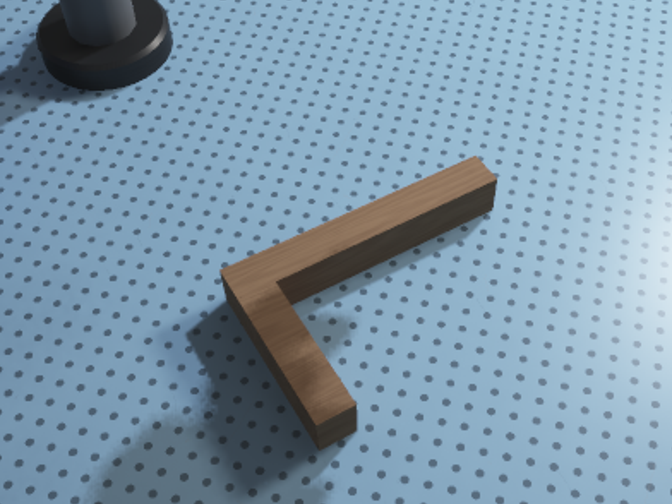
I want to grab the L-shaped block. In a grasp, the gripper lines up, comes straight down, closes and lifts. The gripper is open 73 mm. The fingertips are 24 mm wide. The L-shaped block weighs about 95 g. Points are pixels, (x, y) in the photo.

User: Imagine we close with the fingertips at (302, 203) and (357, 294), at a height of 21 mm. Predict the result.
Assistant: It's held firmly, and lifts cleanly.
